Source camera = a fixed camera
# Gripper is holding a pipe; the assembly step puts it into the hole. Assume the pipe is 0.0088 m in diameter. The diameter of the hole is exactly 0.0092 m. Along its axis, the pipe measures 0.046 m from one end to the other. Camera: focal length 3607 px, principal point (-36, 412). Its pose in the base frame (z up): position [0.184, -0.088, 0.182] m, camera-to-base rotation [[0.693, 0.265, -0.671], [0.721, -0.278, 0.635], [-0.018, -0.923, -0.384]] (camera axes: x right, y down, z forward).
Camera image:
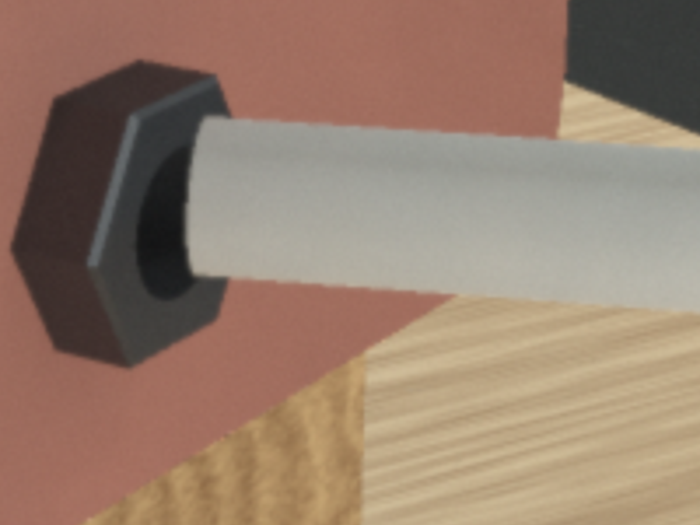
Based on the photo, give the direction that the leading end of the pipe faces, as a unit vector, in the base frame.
[-0.85, -0.53, 0.01]
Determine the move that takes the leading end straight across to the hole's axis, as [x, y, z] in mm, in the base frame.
[-0.6, 3.5, -3.4]
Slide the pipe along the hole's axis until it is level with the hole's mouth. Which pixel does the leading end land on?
(145, 183)
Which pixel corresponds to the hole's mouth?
(179, 222)
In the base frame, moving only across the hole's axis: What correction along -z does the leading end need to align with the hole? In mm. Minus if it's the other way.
3
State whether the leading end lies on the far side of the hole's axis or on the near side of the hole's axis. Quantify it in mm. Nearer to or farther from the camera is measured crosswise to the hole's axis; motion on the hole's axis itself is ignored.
near side, 5 mm
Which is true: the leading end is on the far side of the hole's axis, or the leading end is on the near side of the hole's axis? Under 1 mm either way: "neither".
near side
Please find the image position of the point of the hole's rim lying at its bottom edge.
(162, 300)
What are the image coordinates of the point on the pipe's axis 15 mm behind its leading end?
(472, 214)
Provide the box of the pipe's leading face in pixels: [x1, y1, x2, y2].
[187, 117, 216, 274]
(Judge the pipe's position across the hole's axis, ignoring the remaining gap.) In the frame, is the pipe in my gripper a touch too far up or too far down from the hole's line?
up
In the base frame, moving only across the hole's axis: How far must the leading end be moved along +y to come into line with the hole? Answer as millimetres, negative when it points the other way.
3
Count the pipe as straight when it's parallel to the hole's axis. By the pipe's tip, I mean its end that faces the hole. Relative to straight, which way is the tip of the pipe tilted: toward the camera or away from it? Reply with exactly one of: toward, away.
toward
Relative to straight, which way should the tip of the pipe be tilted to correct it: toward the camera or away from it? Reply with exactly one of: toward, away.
away
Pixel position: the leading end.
(202, 195)
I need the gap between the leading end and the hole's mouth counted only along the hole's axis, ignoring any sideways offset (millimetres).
4 mm
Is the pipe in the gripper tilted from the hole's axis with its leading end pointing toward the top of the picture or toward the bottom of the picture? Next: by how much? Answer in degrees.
down, 8 degrees
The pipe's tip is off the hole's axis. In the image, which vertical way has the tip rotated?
Down
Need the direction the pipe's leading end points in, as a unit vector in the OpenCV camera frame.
[-0.97, -0.08, 0.23]
